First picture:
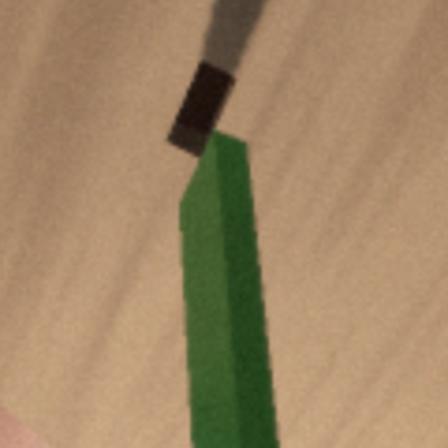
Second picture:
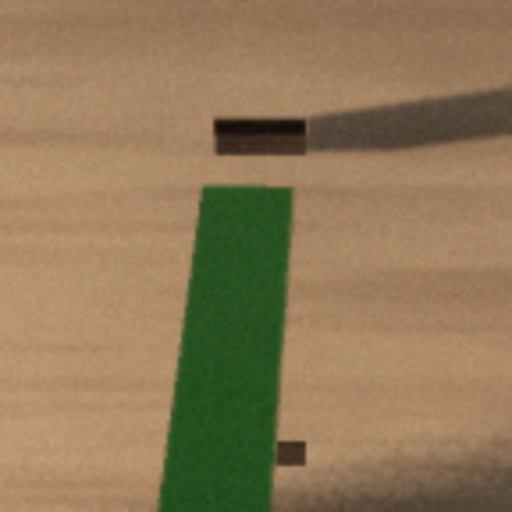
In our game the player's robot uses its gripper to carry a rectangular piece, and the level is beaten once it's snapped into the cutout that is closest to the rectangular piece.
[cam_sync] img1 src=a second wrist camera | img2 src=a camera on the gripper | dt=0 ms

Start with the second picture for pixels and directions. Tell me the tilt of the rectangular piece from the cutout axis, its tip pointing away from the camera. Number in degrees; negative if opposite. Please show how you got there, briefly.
Tip at (248, 200)
50 mm back along its center line: (217, 499)
If it were straight, that would be at (234, 437)
The difference has a component of 68.5 px farther from the camera
At about 7.54 px/mm, that's 68.5 / 7.54 = 9.1 mm
Its tail end leans asin(9.1 / 50) = 10° that way, so its tip points closer to the camera
Final answer: -10

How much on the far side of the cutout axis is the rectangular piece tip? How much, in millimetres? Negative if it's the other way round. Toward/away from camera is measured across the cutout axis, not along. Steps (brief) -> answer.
The second picture: tip at (248, 200), cutout at (260, 137)
The first picture: tip at (212, 173), cutout at (200, 110)
Let g be the gap along the axis, d the offset away from the second picture's camera, and s the offset to the right in the second picture
s ≈ -1.1 mm
In the second picture it looks 7.6 mm out along the axis: 0.41 g + 0.91 d + 0.01 s = 7.6
In the first picture it looks 3.1 mm across the axis (right is positive): 0.97 d + 0.26 s = 3.1
Solving: g = 10.8 mm, d = 3.5 mm
Final answer: 3.5

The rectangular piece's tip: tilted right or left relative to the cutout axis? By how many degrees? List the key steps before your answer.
Tip at (248, 200)
50 mm back along its center line: (217, 499)
If it were straight, that would be at (234, 437)
The difference has a component of 14.6 px left
At about 9.65 px/mm, that's 14.6 / 9.65 = 1.5 mm
Its tail end leans asin(1.5 / 50) = 2° that way, so its tip points right
Final answer: right, 2°

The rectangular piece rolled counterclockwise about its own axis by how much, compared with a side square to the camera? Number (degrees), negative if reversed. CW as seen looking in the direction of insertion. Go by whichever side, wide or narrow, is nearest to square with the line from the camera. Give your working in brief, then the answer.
Across its tip, its midline runs from (203, 199) to (293, 201)
Square to the camera, that would run from (203, 194) to (293, 206)
So it's rolled about 7° counterclockwise
Final answer: 7
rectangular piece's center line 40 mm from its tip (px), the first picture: (230, 402)
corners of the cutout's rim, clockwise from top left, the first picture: (200, 59), (237, 78), (200, 159), (165, 141)
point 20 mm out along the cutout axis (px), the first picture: (182, 190)
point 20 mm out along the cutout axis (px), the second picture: (256, 209)
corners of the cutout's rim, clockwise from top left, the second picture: (213, 118), (306, 118), (306, 156), (215, 156)
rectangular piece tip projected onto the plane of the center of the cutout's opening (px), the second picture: (250, 162)
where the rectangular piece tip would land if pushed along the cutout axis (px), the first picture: (220, 131)

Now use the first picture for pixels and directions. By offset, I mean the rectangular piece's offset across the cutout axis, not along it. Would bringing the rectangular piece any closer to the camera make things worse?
No

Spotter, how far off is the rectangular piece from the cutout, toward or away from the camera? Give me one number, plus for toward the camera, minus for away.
-2.0 mm

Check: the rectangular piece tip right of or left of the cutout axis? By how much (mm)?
right, 3.0 mm
